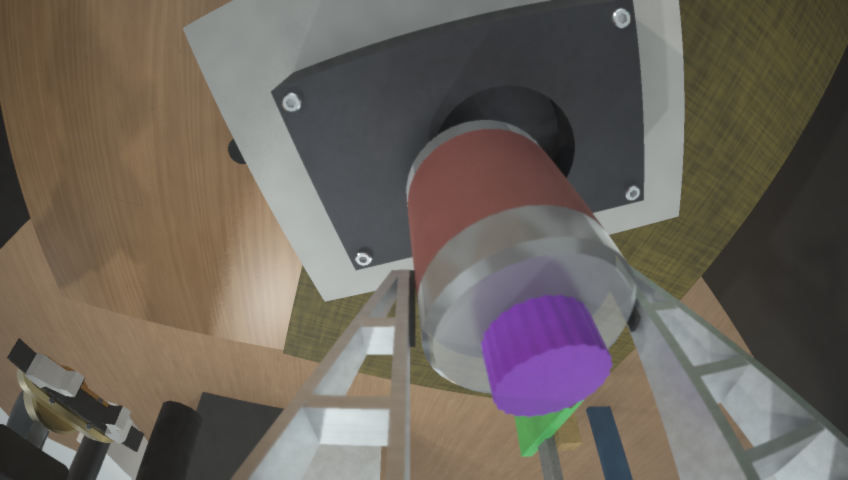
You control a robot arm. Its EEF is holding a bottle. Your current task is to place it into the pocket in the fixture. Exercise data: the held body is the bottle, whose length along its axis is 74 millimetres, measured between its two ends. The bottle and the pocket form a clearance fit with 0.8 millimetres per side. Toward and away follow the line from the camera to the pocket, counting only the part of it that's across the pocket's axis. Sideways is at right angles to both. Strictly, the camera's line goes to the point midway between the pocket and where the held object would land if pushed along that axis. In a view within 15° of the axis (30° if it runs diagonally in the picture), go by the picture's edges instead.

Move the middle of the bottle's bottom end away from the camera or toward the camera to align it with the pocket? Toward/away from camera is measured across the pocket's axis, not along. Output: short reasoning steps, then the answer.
Leading end at (479, 186), pocket at (506, 156)
Gap along the axis ≈ 7.3 mm
Pushed straight in, it lands at (476, 176)
Its miss has a component of 8.8 px away from the camera
Scale that way ≈ 2.69 px/mm
Offset = 8.8 / 2.69 = 3.3 mm
=> Toward
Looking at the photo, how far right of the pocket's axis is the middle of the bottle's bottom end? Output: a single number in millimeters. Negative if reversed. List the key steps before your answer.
Leading end at (479, 186), pocket at (506, 156)
Gap along the axis ≈ 7.3 mm
Pushed straight in, it lands at (476, 176)
Its miss has a component of 35.3 px left
Scale that way ≈ 3.02 px/mm
Offset = 35.3 / 3.02 = 11.7 mm
=> -11.7
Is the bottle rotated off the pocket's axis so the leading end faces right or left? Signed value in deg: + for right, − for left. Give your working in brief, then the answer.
Leading end at (479, 186)
50 mm back along its center line: (522, 296)
If it were straight, that would be at (507, 298)
The difference has a component of 14.2 px right
At about 4.53 px/mm, that's 14.2 / 4.53 = 3.1 mm
Its back end leans asin(3.1 / 50) = 4° that way, so its leading end points left
=> -4
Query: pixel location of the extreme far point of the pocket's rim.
(524, 212)
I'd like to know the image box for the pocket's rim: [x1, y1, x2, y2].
[434, 86, 574, 216]
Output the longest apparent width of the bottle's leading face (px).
131 px
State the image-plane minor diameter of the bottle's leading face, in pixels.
113 px
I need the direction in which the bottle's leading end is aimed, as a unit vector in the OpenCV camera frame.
[-0.08, -0.59, 0.81]
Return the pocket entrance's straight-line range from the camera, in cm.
13.5 cm
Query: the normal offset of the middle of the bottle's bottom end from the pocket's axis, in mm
12.1 mm
